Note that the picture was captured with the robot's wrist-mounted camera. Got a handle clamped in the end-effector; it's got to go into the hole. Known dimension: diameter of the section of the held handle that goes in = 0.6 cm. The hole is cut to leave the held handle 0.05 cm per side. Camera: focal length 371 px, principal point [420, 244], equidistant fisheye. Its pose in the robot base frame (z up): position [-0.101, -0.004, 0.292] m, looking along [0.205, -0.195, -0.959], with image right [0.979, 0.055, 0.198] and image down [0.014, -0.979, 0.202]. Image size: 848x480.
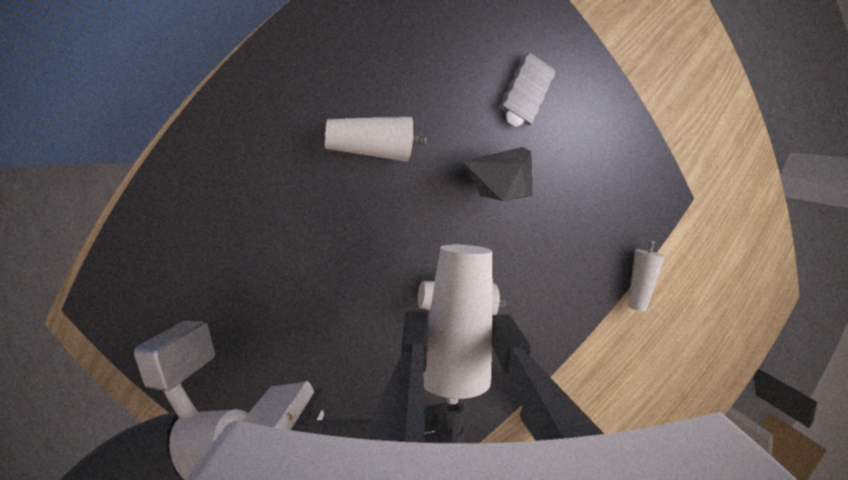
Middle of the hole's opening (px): [451, 407]
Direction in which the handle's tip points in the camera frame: [-0.06, 0.99, 0.16]
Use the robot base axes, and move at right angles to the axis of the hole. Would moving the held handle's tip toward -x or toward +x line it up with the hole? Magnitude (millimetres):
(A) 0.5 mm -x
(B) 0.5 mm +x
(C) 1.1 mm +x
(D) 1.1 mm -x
C
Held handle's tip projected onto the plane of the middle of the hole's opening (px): [451, 410]
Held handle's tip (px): [452, 400]
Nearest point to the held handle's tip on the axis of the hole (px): [452, 398]
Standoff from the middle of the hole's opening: 5.7 mm
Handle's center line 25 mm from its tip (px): [456, 354]
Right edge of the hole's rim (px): [459, 408]
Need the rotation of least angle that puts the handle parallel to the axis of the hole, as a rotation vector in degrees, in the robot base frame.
[0, 0, 0]
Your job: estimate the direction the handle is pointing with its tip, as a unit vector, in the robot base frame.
[-0.01, -1.00, 0.03]
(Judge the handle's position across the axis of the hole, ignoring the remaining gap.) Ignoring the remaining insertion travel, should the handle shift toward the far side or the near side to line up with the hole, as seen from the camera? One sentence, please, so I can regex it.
It should shift toward the far side.
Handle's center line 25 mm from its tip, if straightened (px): [456, 354]
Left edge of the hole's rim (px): [444, 406]
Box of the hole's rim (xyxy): [444, 403, 459, 411]
